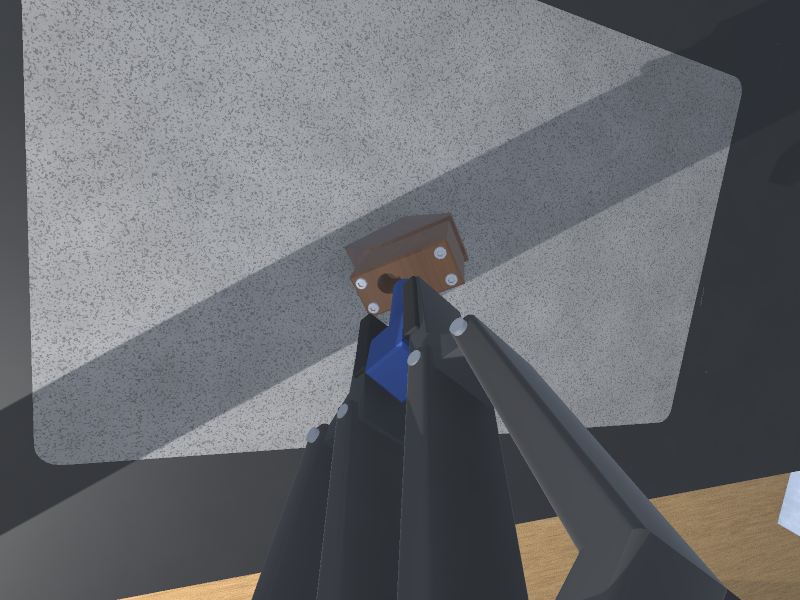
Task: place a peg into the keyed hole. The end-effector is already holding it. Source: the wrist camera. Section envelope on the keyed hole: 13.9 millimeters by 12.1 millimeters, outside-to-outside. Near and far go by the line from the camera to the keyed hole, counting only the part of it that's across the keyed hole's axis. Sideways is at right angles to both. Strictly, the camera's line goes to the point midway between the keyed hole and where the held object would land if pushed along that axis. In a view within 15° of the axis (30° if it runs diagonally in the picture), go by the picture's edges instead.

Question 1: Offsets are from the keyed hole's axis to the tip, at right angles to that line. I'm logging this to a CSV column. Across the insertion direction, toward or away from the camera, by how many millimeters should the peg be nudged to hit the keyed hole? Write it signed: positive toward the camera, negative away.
-13.1
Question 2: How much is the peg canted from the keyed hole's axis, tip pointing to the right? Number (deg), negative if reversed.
-6
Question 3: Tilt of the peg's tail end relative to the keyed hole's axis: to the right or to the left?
Right
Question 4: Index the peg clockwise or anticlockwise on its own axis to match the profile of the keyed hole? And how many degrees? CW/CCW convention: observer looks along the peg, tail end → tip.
Clockwise, 20°
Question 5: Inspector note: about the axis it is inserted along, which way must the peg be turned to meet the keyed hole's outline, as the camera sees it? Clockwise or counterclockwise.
clockwise
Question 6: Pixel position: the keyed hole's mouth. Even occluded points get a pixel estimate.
(388, 283)
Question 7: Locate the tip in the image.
(405, 289)
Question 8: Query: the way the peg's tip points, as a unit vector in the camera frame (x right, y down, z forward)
[0.03, -0.41, 0.91]
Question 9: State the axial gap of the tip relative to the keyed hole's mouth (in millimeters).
29.5 mm
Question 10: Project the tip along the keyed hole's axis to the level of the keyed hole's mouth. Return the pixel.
(412, 269)
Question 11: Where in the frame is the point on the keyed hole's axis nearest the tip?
(377, 304)
